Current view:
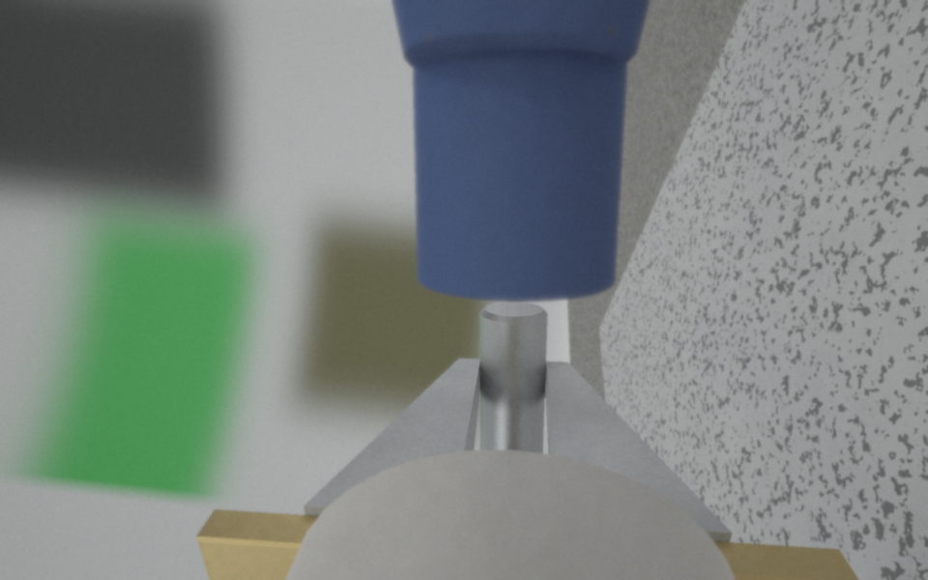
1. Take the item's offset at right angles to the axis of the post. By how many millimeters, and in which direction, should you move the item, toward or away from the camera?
69.0 mm away from the camera
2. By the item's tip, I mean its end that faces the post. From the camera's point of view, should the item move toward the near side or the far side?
Toward the far side.
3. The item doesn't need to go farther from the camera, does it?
Yes, it does.
